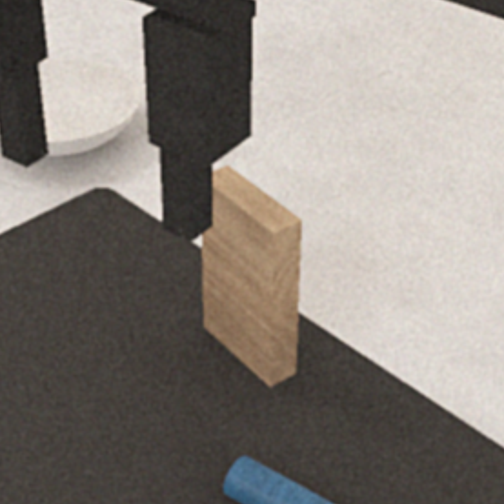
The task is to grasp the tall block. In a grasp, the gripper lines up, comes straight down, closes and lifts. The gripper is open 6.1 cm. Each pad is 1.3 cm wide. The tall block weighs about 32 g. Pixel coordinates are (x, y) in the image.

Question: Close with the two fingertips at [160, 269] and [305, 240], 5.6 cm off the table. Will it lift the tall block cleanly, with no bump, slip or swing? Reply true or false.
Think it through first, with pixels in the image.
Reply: Way in: clear.
The fingers overlap it by 2.5 cm from their tips.
Width at the pads: 1.9 cm
Once gripped, the pads press on it head-on.
Weight: about 32 g
Center of mass: [249, 277], 0.3 cm horizontally from the middle of where it's gripped
The pads can hold that.
Answer: true
